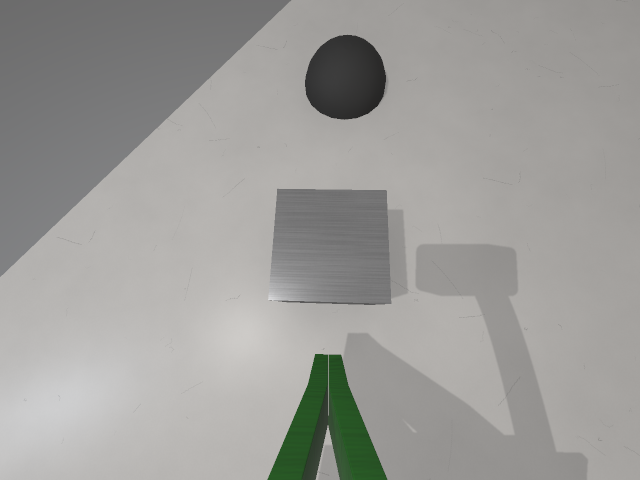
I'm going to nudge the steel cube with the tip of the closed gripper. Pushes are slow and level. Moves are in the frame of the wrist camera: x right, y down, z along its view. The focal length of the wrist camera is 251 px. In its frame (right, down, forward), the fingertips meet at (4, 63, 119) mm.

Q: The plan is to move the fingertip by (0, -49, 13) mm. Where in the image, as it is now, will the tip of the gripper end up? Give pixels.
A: (327, 266)

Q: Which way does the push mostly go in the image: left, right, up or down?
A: up

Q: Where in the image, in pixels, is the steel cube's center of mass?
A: (330, 254)

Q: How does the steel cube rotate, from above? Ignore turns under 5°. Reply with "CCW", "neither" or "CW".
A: neither

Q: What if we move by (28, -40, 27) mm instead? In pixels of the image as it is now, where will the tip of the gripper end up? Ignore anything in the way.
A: (374, 279)

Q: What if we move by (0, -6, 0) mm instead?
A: (328, 360)

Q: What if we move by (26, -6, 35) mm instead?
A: (368, 332)
